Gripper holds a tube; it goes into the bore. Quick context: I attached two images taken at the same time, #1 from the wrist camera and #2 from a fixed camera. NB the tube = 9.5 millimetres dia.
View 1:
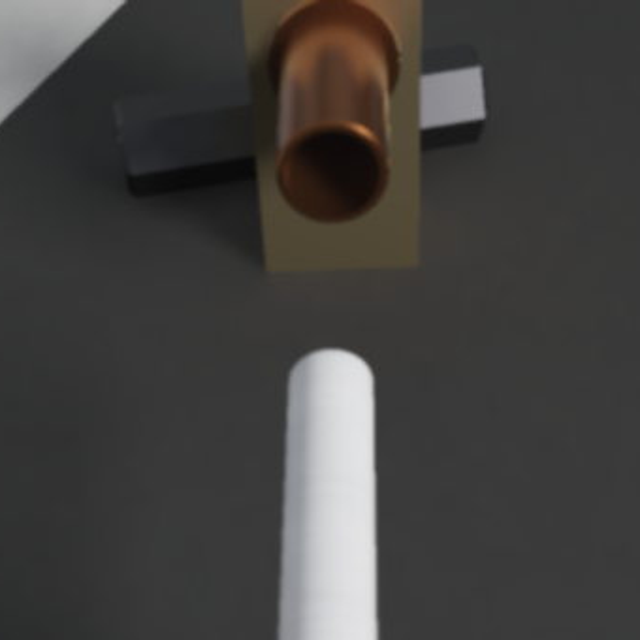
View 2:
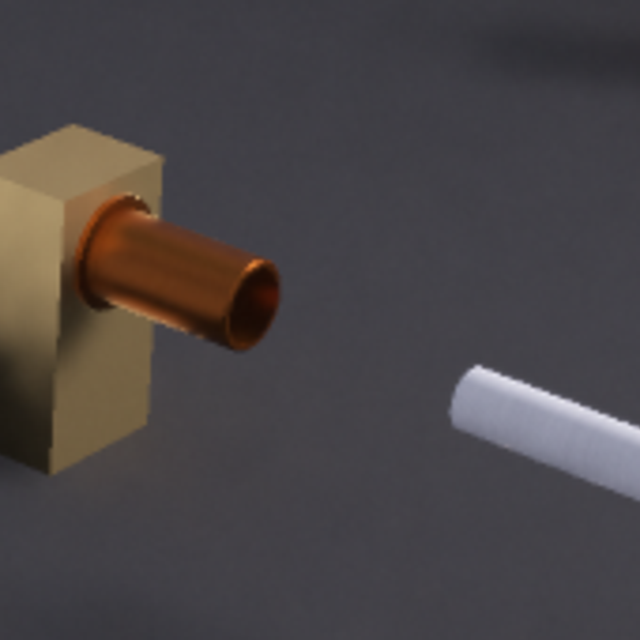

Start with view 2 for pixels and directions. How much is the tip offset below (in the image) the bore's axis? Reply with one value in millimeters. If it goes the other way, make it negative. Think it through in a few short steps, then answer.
Tip at (468,397), bore at (253,306)
Gap along the axis ≈ 39.4 mm
Pushed straight in, it lands at (253,314)
Its miss has a component of 7.6 px toward the bottom of the picture
Scale that way ≈ 6.57 px/mm
Offset = 7.6 / 6.57 = 1.2 mm
Final answer: 1.2
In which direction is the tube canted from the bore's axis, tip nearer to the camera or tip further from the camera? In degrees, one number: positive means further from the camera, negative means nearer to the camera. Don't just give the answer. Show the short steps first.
Tip at (468,397)
20 mm back along its center line: (585,443)
If it were straight, that would be at (585,443)
The difference has a component of 0.1 px further from the camera
At about 3.08 px/mm, that's 0.1 / 3.08 = 0.0 mm
Its back end leans asin(0.0 / 20) = 0° that way
Final answer: 0
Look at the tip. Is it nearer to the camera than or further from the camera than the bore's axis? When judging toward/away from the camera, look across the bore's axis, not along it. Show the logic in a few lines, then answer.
View 2: tip at (468,397), bore at (253,306)
View 1: tip at (330,383), bore at (332,175)
Let g be the gap along the axis, d the offset away from view 2's camera, and s the offset downward in view 2
s ≈ 1.2 mm
In view 2 it looks 34.1 mm out along the axis: 0.86 g + 0.52 d = 34.1
In view 1 it looks 0.1 mm across the axis (right is positive): 0.89 d - 0.46 s = 0.1
Solving: g = 39.2 mm, d = 0.7 mm
Final answer: further
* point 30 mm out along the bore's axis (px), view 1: (330,321)
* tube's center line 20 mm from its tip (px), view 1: (328,509)
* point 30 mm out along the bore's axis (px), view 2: (416,369)
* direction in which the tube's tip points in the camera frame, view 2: [-0.77, -0.25, 0.59]
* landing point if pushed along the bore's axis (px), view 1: (333,184)
